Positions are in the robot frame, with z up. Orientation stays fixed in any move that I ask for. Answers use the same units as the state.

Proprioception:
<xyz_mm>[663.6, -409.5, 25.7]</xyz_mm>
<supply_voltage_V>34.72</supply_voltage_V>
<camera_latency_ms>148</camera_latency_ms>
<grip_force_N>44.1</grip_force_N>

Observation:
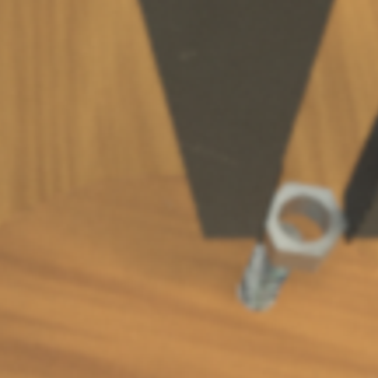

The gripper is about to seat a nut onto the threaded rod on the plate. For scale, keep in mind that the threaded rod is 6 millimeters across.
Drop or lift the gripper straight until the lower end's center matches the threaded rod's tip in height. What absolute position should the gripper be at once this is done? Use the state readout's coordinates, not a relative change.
[663.6, -409.5, 25.3]
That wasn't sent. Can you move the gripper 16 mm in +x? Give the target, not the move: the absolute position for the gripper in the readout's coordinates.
[679.6, -409.5, 25.7]
